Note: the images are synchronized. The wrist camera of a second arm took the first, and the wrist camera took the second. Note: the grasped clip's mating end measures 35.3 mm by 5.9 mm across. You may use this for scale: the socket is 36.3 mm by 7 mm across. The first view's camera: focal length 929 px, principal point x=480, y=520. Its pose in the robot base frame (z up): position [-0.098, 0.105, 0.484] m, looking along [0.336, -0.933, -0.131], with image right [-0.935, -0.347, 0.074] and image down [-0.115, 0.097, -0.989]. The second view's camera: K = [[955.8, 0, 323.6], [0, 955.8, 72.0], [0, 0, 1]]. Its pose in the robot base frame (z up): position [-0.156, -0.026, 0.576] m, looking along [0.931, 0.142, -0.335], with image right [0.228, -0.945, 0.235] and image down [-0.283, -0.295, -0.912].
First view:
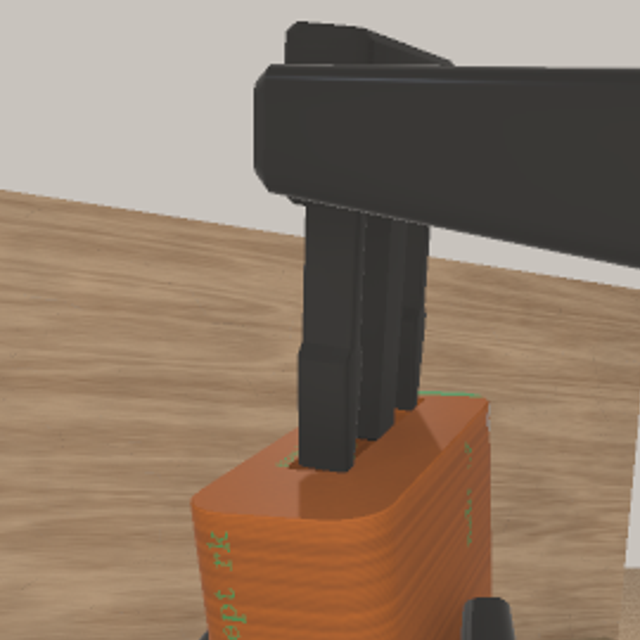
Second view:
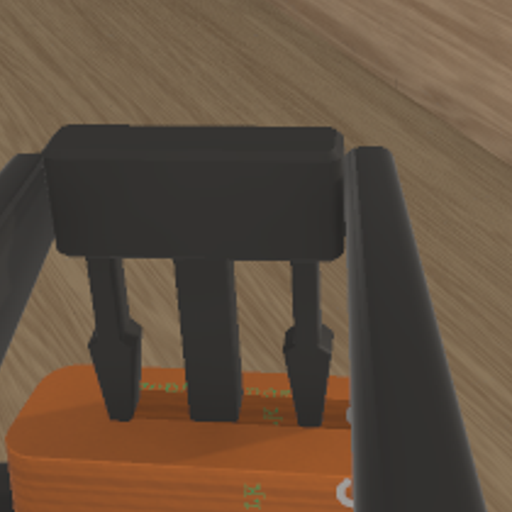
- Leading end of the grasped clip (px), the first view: x=364, y=432
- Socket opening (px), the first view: x=364, y=429
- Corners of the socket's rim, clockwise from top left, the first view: x=283, y=469, x=383, y=396, x=427, y=398, x=338, y=472
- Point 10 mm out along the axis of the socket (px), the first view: x=359, y=355
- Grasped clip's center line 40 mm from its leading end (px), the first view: x=382, y=101
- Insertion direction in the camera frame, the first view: [0.02, 0.93, 0.36]
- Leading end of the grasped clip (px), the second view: x=217, y=409
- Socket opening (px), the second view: x=239, y=408
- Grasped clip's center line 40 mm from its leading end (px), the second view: x=196, y=176
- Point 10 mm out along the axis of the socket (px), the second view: x=236, y=350
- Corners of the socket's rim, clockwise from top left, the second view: x=129, y=388, x=361, y=400, x=358, y=430, x=115, y=417
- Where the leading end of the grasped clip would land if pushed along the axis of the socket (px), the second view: x=217, y=412
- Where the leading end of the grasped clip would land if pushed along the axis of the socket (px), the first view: x=364, y=436
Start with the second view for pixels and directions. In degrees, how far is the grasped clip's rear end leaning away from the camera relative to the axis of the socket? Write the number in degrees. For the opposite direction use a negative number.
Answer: -7
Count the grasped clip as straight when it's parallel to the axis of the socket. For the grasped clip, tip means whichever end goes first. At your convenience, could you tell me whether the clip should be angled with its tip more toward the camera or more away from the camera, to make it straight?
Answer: Toward
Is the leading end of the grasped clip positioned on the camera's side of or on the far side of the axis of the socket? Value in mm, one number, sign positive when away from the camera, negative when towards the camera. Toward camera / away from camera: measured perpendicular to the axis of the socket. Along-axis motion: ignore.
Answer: -0.5
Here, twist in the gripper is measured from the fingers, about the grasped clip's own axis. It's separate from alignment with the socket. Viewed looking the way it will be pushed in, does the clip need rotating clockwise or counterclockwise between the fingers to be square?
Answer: counterclockwise
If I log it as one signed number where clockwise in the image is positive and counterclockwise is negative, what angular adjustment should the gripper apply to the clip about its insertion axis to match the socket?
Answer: 2°
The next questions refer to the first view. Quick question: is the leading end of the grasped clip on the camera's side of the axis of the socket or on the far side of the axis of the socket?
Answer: Camera's side
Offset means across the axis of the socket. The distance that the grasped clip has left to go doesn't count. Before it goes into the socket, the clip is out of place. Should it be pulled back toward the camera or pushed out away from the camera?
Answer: Pushed out
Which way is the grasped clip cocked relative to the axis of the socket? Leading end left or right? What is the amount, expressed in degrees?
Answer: Left, 6°
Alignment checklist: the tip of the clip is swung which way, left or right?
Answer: left
